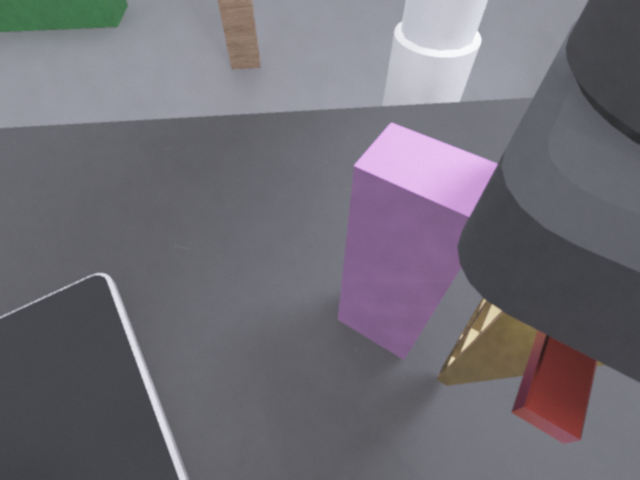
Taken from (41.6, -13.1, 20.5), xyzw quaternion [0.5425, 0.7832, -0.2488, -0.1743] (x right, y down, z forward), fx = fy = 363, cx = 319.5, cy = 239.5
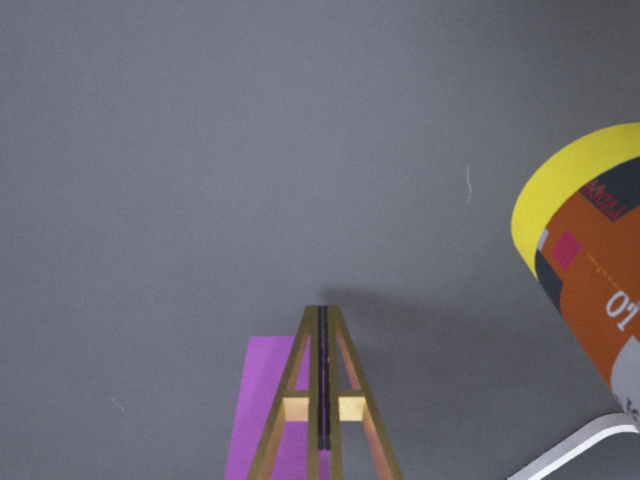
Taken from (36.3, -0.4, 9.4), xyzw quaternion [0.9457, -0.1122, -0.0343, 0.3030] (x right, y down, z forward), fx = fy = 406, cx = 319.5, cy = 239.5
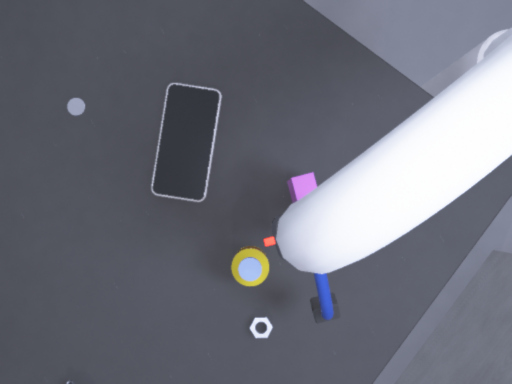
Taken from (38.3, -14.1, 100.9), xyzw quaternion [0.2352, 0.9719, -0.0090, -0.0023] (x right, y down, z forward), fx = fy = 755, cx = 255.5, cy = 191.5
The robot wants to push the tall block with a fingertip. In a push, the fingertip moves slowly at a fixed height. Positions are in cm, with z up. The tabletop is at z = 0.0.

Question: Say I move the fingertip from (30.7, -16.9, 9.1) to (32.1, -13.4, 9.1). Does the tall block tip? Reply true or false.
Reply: true
